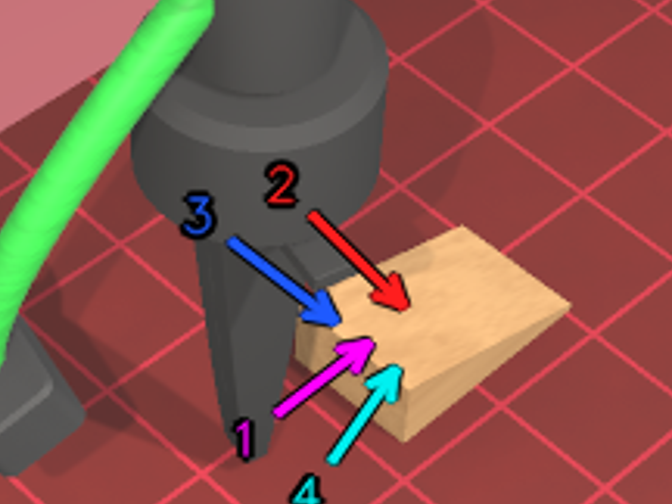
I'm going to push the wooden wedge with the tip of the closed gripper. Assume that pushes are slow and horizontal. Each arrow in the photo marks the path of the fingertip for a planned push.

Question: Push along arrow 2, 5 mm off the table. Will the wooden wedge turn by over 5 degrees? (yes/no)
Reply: yes
